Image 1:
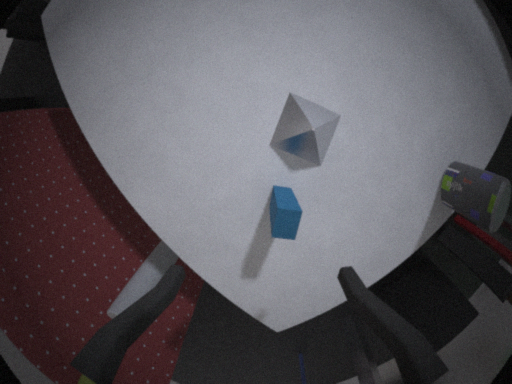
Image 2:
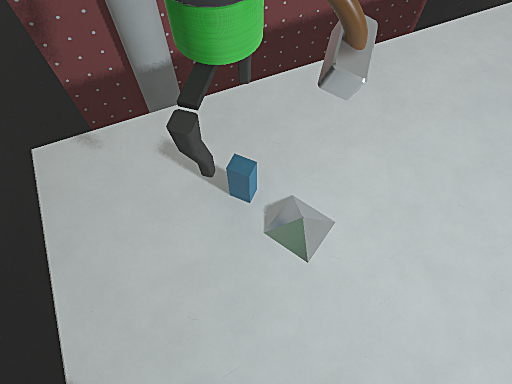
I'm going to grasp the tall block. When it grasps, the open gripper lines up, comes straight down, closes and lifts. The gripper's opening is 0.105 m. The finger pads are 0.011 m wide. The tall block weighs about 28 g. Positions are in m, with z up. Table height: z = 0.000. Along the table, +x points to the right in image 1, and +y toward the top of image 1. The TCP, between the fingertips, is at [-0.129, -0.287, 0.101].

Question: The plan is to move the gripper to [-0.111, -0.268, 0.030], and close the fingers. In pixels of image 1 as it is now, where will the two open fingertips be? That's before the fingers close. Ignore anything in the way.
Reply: [225, 207] and [334, 207]

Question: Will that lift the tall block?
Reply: Yes.
